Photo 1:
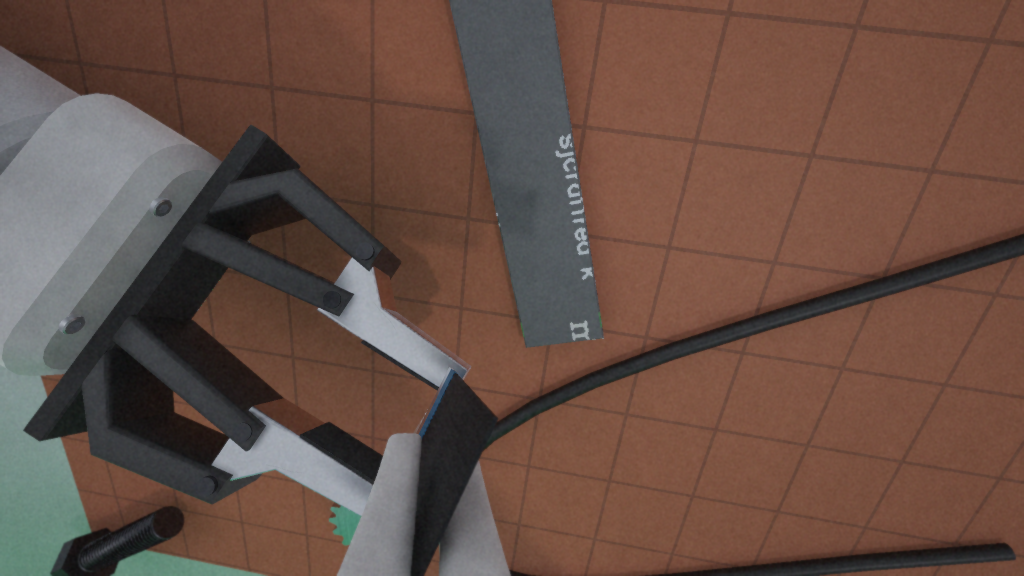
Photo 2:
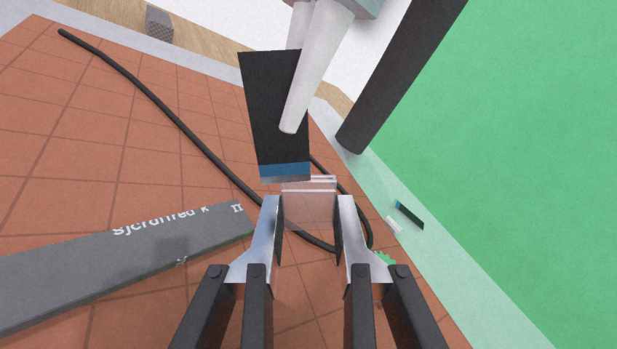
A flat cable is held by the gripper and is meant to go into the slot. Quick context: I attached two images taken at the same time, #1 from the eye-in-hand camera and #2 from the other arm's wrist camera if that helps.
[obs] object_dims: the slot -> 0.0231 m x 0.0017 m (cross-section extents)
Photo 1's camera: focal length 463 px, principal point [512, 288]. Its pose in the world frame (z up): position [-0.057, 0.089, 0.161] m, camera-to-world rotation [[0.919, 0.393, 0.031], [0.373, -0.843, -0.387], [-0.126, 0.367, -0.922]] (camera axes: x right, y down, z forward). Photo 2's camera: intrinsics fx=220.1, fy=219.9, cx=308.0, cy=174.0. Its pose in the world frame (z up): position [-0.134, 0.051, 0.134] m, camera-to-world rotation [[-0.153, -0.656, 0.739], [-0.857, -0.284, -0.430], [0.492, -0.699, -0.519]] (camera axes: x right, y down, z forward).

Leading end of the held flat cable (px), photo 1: [429, 411]
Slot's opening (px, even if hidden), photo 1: [425, 459]
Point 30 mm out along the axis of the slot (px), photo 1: [420, 514]
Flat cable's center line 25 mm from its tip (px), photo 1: [437, 440]
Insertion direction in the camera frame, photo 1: [-0.15, 0.05, 0.99]
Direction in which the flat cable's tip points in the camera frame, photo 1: [-0.24, 0.05, 0.97]
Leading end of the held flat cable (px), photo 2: [286, 182]
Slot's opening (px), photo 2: [308, 177]
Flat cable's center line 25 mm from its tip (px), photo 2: [280, 130]
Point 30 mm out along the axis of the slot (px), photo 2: [308, 118]
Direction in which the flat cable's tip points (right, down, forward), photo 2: [0.04, 0.85, 0.53]
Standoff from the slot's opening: 2 mm
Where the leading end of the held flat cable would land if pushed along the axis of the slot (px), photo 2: [286, 184]
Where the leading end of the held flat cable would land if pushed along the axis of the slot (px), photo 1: [429, 410]
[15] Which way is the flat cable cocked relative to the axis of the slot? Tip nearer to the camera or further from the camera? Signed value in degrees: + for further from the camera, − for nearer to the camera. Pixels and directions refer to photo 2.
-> -4
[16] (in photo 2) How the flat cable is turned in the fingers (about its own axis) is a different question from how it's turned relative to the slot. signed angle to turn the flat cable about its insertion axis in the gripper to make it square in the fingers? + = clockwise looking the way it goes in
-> -24°
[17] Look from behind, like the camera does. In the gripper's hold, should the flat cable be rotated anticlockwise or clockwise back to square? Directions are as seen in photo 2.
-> It should be rotated anticlockwise by 24 degrees.
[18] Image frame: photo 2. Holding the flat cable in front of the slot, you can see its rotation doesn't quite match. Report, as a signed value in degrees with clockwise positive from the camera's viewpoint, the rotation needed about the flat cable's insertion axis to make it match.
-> +5 degrees
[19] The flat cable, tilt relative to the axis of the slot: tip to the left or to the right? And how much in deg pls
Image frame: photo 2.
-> 2° right
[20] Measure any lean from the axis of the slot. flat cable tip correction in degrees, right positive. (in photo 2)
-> -2
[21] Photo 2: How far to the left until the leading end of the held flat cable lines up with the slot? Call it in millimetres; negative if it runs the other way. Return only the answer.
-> -10
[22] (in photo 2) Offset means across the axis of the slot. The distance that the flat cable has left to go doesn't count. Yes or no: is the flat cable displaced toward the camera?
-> Yes
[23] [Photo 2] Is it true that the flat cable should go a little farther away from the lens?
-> Yes
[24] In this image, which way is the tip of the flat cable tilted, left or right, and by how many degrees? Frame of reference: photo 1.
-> Left, 5 degrees
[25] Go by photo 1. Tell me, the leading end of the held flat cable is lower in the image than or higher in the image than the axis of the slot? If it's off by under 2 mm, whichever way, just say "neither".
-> Higher
